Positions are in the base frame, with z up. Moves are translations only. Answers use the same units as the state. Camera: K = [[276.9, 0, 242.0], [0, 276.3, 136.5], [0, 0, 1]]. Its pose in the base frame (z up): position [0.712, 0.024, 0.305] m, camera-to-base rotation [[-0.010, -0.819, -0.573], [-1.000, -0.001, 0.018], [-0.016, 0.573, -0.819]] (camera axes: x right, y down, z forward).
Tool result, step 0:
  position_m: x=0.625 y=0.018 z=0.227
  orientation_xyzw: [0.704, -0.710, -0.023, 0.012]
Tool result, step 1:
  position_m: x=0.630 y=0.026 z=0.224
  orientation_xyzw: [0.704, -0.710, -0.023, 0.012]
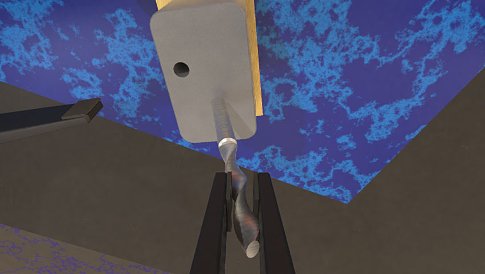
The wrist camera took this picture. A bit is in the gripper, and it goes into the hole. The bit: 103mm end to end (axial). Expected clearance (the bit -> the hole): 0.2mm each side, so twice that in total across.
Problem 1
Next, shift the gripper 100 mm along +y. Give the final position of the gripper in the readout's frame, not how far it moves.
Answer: x=0.630 y=0.126 z=0.224
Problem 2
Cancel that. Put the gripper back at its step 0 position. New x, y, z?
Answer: x=0.625 y=0.018 z=0.227
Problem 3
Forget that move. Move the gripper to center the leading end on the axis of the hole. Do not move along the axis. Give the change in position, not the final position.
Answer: x=0.019 y=0.021 z=0.000
